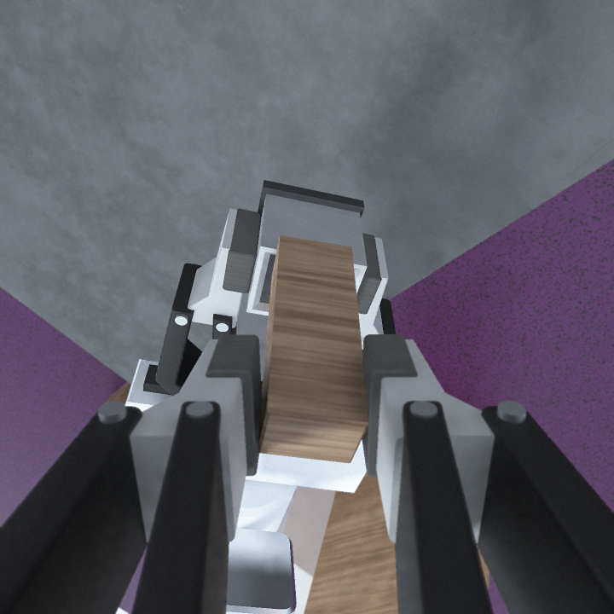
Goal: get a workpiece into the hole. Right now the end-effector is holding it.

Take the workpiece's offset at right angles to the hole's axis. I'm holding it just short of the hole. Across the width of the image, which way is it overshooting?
To the right.
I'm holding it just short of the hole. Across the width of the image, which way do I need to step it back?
To the left.
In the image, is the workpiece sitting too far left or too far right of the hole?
Right
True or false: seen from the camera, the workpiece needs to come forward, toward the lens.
False
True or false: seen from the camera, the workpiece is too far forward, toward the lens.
True
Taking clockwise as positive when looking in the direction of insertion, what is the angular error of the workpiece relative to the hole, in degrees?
-2°
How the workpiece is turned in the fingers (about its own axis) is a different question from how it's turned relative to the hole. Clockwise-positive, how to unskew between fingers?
-12°
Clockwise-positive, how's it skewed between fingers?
+12°
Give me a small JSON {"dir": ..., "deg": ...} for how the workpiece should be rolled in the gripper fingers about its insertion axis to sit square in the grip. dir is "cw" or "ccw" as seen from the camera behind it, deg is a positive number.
{"dir": "ccw", "deg": 12}
